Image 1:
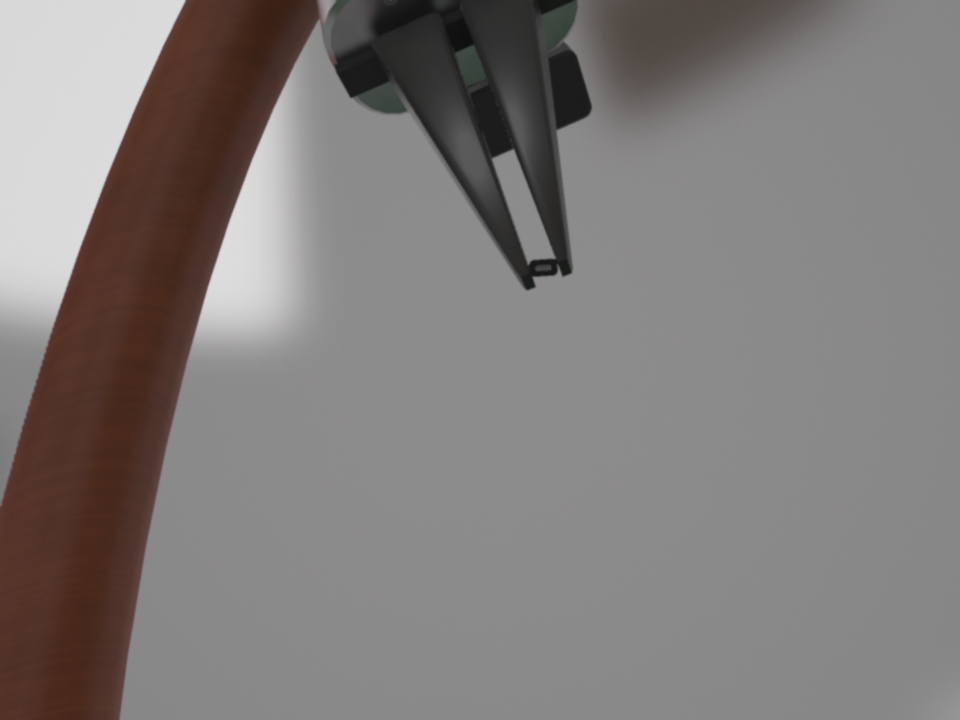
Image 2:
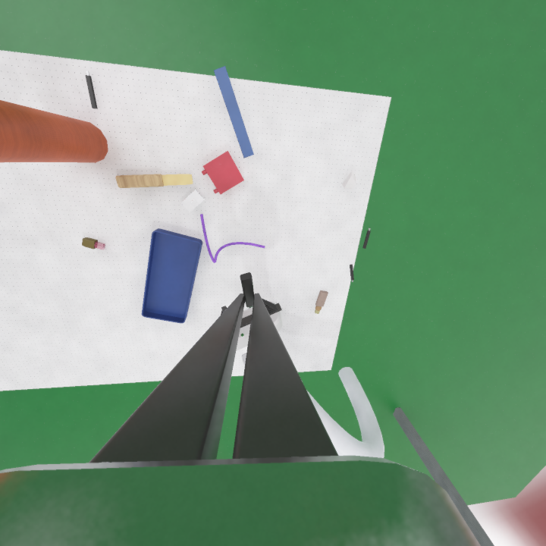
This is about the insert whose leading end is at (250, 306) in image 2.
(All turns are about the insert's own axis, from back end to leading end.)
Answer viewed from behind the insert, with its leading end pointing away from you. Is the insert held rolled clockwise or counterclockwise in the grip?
counterclockwise
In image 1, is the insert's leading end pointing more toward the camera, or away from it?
toward
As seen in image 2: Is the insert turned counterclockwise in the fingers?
yes
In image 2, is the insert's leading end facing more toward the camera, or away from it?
away
